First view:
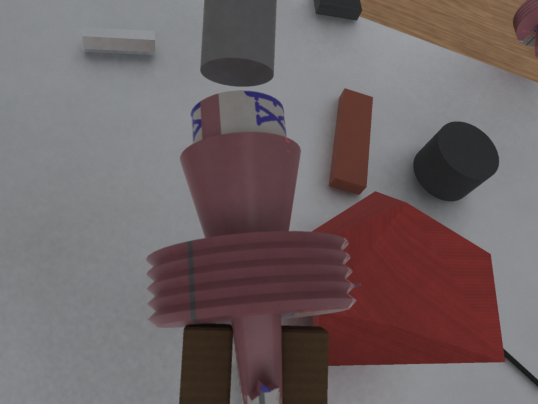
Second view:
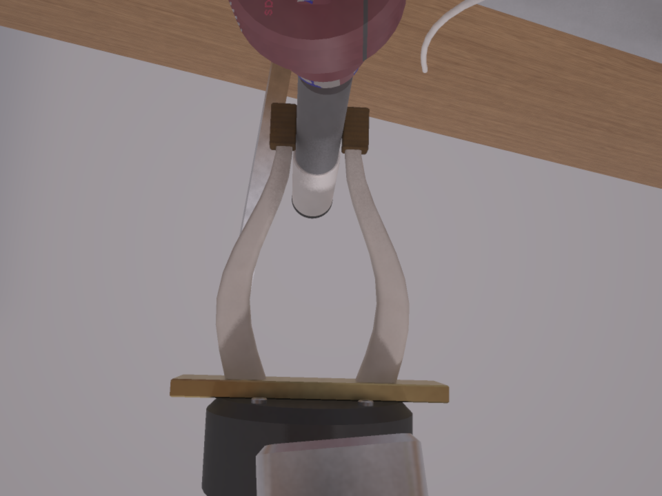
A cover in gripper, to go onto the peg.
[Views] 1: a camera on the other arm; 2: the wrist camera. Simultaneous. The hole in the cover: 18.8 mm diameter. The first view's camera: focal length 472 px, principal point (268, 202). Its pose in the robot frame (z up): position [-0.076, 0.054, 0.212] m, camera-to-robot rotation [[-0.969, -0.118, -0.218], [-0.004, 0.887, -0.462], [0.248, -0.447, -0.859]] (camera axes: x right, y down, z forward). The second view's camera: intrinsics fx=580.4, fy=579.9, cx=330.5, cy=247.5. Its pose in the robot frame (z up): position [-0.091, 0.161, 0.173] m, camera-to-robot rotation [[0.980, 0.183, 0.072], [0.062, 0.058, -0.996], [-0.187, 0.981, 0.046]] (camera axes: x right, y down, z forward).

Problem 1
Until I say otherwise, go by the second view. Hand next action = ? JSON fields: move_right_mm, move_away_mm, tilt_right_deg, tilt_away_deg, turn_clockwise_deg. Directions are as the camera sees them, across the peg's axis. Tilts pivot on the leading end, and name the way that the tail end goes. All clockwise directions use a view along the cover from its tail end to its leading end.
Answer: {"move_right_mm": 0.4, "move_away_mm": 1.2, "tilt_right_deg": 6, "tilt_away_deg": 11, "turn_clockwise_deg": 0}
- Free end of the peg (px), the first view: (237, 73)
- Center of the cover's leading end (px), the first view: (237, 113)
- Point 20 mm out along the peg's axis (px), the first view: (233, 155)
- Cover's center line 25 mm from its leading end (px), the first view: (245, 217)
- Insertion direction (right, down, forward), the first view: [0.04, -0.99, 0.12]
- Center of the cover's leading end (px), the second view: (326, 53)
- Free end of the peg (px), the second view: (325, 70)
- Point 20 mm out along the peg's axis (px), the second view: (330, 29)
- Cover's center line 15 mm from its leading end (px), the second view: (323, 28)
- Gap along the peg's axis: 10.2 mm
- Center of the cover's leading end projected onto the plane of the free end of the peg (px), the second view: (324, 73)
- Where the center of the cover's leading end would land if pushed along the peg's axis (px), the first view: (239, 71)
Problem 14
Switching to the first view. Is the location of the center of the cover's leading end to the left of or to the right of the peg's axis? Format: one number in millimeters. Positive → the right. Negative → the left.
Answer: +0.5
